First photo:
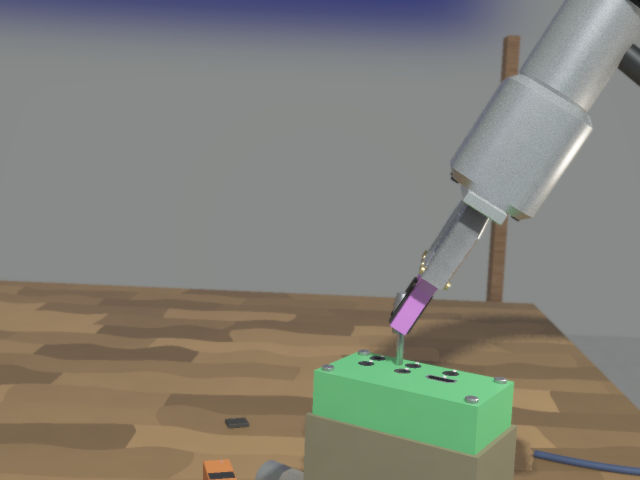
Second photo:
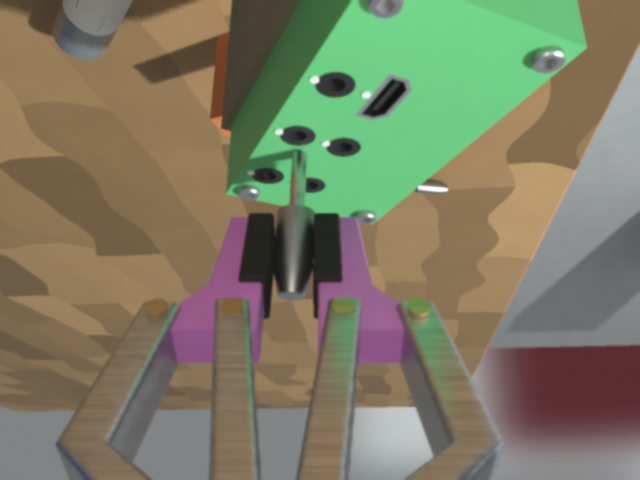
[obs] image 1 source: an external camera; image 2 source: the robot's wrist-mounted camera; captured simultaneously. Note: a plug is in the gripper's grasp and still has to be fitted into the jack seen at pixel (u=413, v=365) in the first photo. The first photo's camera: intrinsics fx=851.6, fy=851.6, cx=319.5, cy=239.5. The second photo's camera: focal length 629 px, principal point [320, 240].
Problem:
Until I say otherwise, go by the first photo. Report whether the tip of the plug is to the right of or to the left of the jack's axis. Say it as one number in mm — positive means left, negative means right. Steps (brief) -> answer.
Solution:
Tip at [399, 364], jack at [413, 365]
Gap along the axis ≈ 0.2 mm
Pushed straight in, it lands at [398, 364]
Its miss has a component of 14.2 px left
Scale that way ≈ 1.82 px/mm
Offset = 14.2 / 1.82 = 7.8 mm
So: 7.8
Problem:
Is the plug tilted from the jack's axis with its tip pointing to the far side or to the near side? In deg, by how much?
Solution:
2° to the near side
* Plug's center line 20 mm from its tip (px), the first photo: [401, 329]
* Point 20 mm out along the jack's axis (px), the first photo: [415, 330]
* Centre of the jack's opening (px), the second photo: [297, 135]
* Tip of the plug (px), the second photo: [300, 152]
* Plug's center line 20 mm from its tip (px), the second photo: [295, 220]
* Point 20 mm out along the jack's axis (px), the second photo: [296, 205]
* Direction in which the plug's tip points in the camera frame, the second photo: [0.04, -0.91, 0.41]
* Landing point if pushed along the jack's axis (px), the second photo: [300, 152]
